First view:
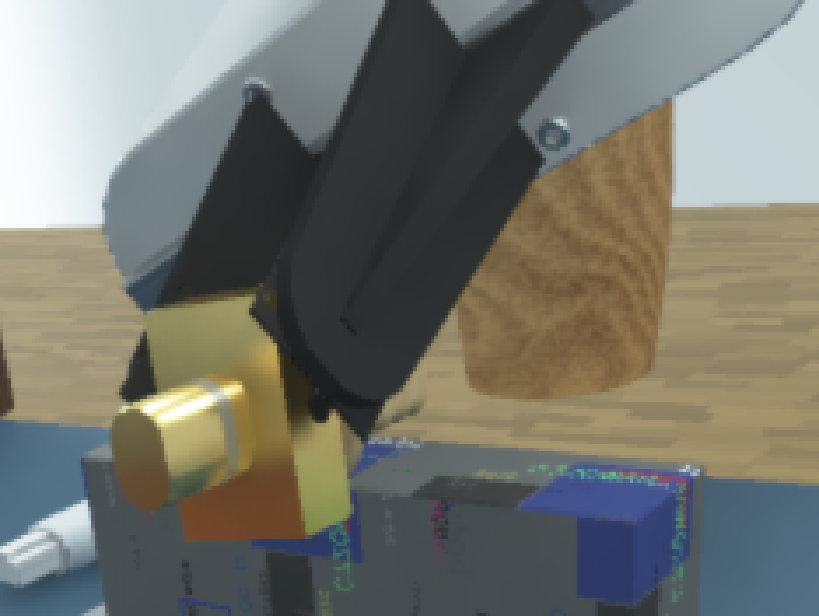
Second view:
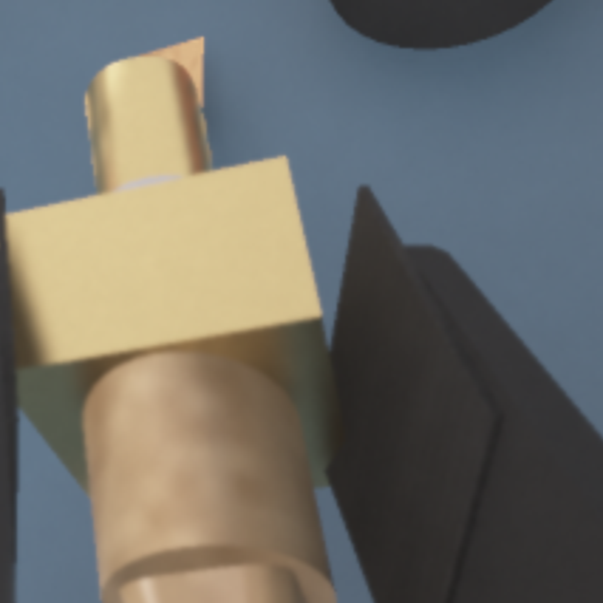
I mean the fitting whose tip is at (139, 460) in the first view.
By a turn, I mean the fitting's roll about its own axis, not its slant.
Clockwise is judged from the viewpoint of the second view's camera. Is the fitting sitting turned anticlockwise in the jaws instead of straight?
yes
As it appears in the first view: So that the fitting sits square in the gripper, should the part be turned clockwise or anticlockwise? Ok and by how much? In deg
18 degrees anticlockwise
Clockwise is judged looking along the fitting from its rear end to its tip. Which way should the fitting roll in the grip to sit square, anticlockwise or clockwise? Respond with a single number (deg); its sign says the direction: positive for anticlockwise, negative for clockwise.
-18
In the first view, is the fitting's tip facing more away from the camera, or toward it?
toward
